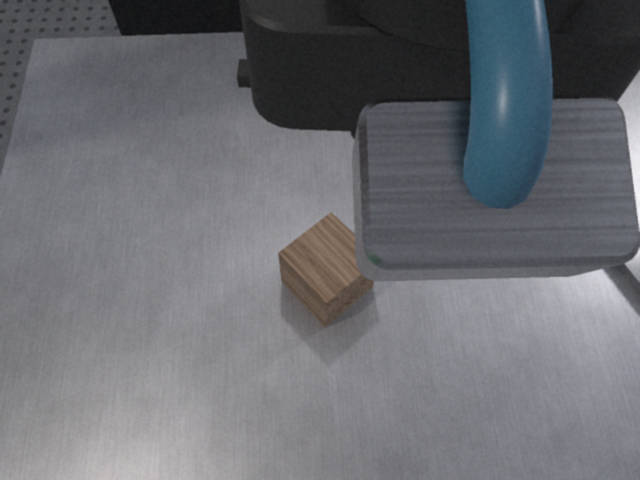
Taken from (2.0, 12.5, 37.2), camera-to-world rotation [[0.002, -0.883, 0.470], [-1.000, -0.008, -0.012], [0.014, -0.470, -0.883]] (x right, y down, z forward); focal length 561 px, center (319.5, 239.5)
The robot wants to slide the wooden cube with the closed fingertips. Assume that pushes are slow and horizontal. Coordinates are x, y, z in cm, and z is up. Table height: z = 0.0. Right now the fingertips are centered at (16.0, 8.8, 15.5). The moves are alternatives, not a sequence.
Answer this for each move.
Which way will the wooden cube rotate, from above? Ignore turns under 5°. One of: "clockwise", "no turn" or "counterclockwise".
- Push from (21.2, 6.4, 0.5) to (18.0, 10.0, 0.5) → clockwise
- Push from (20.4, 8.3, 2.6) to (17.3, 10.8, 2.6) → clockwise
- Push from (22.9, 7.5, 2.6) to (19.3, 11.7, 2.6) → counterclockwise
